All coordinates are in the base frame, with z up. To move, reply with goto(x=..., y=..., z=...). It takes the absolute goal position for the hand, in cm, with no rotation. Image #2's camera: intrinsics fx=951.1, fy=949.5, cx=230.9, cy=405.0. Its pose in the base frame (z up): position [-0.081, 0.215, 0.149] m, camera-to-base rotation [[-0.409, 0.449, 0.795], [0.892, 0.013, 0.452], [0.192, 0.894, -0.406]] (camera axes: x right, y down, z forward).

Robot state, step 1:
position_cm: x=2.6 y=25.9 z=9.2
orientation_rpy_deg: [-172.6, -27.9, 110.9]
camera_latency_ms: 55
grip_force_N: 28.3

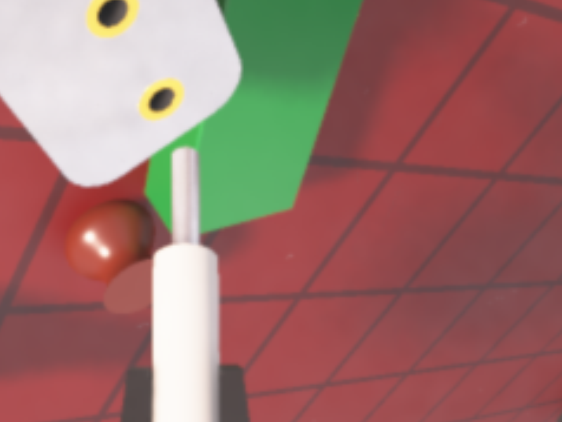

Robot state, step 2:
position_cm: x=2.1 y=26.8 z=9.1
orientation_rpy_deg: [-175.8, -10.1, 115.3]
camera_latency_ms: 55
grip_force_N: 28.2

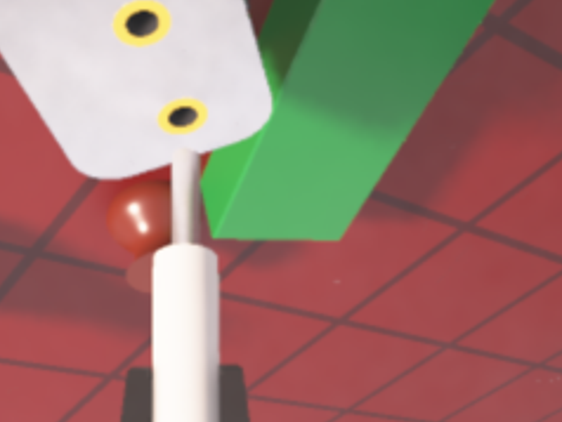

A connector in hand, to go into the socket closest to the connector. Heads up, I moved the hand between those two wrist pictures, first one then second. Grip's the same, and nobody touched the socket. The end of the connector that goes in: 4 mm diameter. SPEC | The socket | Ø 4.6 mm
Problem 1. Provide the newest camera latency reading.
55 ms
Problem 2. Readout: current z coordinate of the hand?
9.1
